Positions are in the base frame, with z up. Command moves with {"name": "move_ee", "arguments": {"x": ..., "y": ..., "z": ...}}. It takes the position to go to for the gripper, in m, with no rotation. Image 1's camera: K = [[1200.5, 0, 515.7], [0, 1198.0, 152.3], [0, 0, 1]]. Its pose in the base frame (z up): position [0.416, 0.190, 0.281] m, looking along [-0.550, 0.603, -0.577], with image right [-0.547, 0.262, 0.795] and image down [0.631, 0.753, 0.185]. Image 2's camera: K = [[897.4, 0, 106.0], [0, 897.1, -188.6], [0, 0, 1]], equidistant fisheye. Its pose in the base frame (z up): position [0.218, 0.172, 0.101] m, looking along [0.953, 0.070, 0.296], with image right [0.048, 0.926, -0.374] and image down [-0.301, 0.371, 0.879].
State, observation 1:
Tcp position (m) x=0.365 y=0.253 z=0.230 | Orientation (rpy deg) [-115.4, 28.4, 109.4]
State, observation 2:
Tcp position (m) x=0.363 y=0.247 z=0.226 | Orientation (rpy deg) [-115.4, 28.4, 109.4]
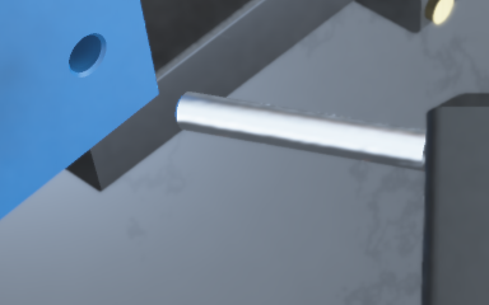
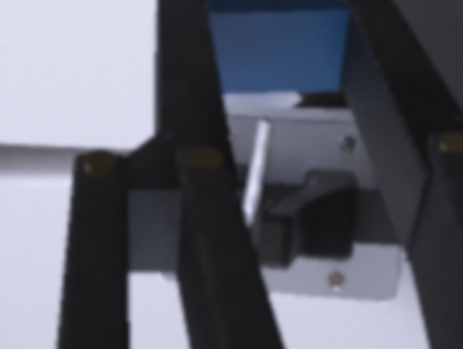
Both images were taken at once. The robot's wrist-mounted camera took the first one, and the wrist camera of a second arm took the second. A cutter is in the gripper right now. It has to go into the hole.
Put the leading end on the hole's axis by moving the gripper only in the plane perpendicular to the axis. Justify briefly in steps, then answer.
Now at x=0.363 y=0.247 z=0.226
Move by x=-0.001 y=0.001 z=-0.001
x: 0.363 - 0.001 = 0.362
y: 0.247 + 0.001 = 0.248
z: 0.226 - 0.001 = 0.225
Answer: {"name": "move_ee", "arguments": {"x": 0.362, "y": 0.248, "z": 0.225}}
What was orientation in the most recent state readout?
[-115.4, 28.4, 109.4]
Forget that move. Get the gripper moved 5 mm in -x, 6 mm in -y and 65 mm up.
{"name": "move_ee", "arguments": {"x": 0.358, "y": 0.241, "z": 0.291}}
